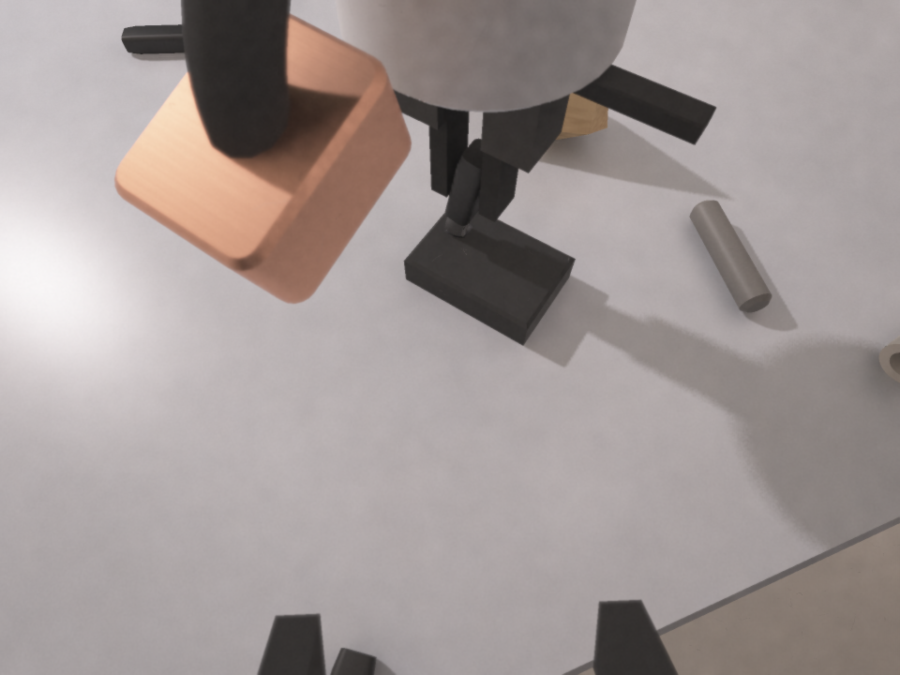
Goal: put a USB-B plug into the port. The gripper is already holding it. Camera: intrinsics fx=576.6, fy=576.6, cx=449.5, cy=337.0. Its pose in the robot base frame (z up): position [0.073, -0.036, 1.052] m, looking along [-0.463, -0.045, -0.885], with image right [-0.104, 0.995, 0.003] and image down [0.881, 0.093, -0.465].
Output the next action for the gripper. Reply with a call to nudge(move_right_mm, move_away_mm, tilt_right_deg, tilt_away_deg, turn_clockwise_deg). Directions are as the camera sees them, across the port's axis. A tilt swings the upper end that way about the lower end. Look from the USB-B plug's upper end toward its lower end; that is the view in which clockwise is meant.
nudge(1.1, 1.3, -9, 7, 0)

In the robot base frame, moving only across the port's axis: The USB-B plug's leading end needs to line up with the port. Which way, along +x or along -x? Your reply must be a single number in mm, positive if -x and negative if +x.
1.4

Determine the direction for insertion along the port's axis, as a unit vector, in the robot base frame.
[0.00, 0.00, -1.00]

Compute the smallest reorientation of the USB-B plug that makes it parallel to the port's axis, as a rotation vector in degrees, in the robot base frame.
[9, -7, 0]

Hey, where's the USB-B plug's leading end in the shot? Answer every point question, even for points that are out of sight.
[456, 227]

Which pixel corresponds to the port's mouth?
[459, 228]

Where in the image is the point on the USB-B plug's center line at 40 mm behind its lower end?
[475, 166]

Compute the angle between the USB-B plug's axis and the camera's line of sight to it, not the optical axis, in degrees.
32.1°

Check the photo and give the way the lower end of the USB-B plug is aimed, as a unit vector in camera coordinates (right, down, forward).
[-0.15, 0.34, 0.93]

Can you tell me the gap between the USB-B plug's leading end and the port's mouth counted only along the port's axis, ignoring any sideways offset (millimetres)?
2.2 mm

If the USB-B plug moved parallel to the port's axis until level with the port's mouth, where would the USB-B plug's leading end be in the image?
[456, 230]

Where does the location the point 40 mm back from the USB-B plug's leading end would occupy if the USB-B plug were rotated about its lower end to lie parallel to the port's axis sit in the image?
[458, 153]

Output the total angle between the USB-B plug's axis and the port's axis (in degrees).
11.4°
